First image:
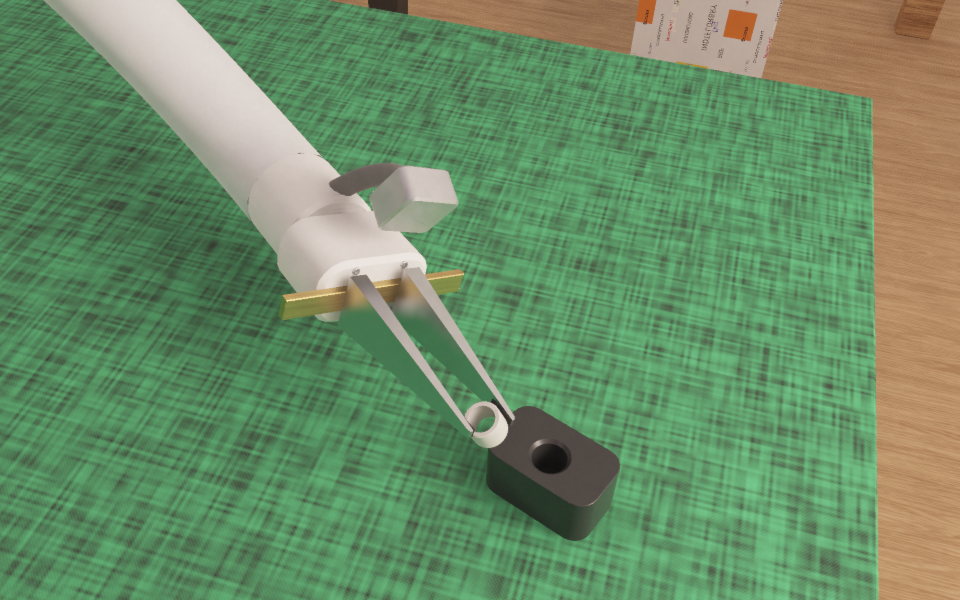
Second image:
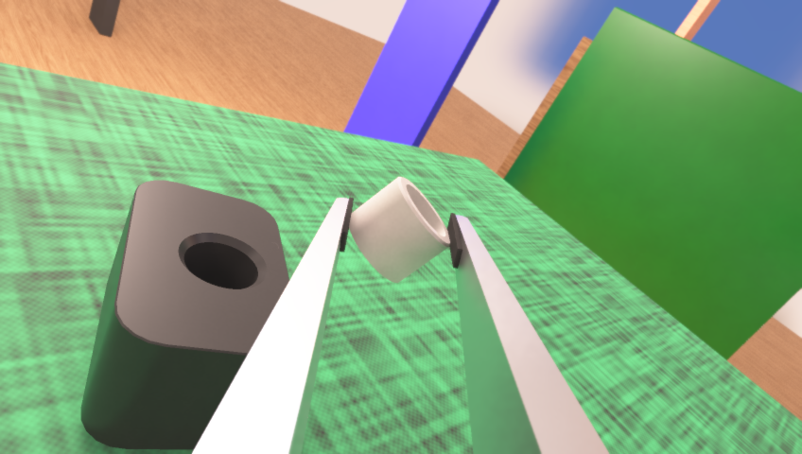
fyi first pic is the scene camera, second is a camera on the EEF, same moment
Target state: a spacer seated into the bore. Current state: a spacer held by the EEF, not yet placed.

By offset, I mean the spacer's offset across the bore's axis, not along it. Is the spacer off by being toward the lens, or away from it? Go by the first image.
Toward the lens, 10.0 mm.
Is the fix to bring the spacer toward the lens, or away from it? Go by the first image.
Away from the lens, 10.0 mm.
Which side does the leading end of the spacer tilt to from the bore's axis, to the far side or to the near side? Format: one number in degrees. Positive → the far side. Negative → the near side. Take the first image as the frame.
18
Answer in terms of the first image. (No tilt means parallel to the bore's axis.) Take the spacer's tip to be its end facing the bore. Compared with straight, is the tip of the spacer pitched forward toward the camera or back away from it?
The tip is pitched back away from the camera.
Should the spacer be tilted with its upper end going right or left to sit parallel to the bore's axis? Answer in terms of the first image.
right
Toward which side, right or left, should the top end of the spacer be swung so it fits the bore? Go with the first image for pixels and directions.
right
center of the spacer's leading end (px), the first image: [489, 429]
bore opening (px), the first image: [549, 456]
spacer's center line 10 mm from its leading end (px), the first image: [484, 423]
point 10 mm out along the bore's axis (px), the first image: [551, 445]
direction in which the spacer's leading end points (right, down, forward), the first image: [0.28, 0.48, 0.83]
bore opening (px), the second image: [224, 259]
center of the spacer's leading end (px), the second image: [375, 247]
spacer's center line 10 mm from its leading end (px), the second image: [407, 224]
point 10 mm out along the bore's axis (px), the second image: [236, 231]
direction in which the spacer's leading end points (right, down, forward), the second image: [-0.78, 0.58, 0.25]
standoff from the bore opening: 30.7 mm
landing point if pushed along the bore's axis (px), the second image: [325, 336]
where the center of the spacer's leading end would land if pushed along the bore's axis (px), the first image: [487, 463]
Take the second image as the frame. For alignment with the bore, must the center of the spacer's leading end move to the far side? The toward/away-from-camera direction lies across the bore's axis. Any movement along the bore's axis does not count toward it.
yes
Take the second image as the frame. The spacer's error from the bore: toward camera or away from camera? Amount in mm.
Toward camera, 13.2 mm.
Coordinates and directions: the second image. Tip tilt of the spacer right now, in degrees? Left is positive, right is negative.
+24°
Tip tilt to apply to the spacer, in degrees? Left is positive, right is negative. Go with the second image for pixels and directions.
-24°
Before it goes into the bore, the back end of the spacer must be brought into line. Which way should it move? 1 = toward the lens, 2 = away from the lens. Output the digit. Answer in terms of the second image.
1
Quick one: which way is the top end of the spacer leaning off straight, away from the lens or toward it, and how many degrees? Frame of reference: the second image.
Away from the lens, 4°
